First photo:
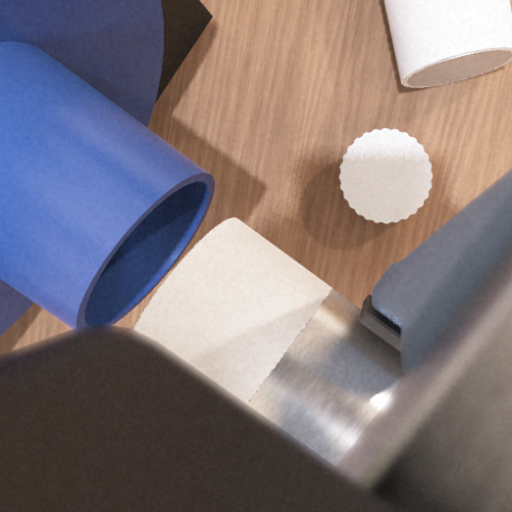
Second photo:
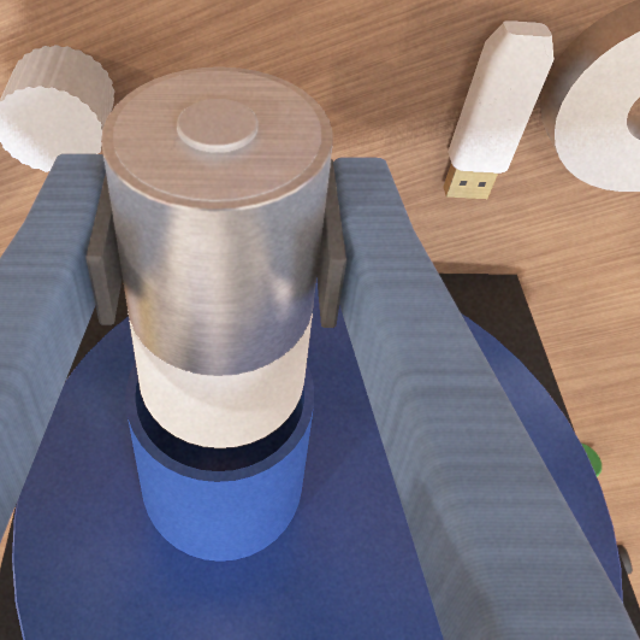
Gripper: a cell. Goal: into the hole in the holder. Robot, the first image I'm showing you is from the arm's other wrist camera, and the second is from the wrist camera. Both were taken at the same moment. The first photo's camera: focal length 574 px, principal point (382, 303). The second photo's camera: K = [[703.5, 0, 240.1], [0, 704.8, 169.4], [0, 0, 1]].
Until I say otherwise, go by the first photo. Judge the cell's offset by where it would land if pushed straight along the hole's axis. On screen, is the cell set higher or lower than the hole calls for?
lower
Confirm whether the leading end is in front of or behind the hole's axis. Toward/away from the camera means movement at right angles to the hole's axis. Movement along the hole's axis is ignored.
in front
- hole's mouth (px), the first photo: (151, 254)
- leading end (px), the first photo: (185, 284)
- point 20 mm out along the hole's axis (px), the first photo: (235, 314)
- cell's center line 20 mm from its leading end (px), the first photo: (268, 343)
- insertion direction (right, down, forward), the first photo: [-0.80, -0.59, -0.09]
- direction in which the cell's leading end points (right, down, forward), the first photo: [-0.80, -0.59, -0.09]
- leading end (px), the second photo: (221, 370)
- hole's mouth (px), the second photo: (220, 388)
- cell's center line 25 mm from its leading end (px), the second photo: (220, 289)
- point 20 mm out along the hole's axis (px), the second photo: (218, 331)
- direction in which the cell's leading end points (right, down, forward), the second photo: [-0.01, 0.75, 0.66]
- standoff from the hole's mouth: 8.8 mm
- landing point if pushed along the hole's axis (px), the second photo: (222, 394)
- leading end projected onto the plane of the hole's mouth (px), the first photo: (147, 257)
